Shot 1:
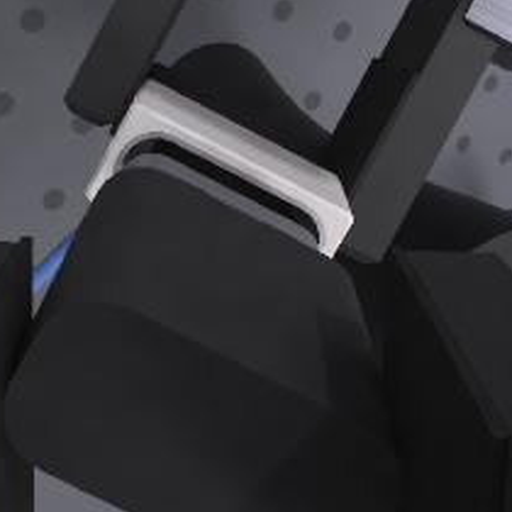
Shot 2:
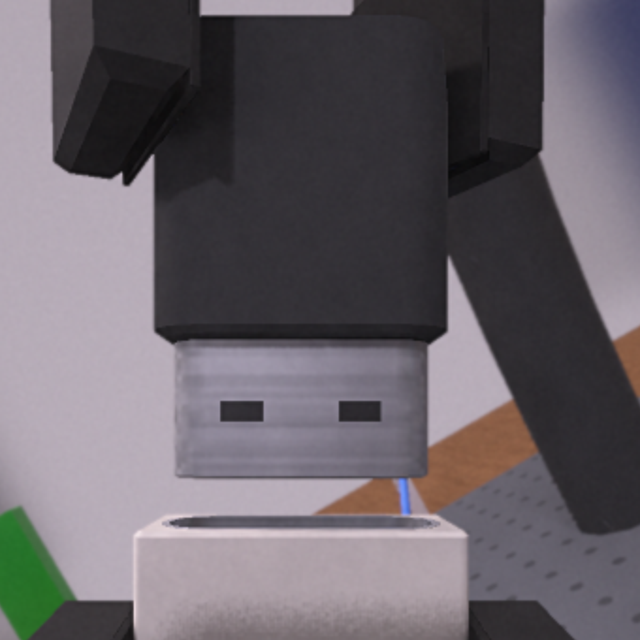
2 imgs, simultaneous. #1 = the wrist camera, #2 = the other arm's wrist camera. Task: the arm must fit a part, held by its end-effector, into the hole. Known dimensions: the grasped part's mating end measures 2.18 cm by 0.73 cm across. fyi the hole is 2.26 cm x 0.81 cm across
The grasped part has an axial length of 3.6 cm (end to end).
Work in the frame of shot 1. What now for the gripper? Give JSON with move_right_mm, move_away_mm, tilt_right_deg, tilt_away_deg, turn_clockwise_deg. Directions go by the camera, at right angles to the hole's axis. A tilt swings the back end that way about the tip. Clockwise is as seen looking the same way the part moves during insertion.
{"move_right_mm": 0.0, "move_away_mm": 0.0, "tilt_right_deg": 0, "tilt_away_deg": 0, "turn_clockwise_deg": 0}

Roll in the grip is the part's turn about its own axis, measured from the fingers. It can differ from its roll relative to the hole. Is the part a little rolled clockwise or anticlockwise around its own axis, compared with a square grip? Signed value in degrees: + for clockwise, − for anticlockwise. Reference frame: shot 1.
27
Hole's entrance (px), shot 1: [219, 207]
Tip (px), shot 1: [218, 221]
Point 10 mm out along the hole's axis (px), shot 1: [216, 245]
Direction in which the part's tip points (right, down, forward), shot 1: [0.02, -0.17, 0.99]
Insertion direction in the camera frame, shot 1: [0.02, -0.17, 0.98]
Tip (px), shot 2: [301, 476]
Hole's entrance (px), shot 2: [301, 522]
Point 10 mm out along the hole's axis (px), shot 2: [301, 407]
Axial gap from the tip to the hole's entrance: 4.0 mm
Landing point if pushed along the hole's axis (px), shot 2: [301, 522]
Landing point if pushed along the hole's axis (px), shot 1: [219, 207]
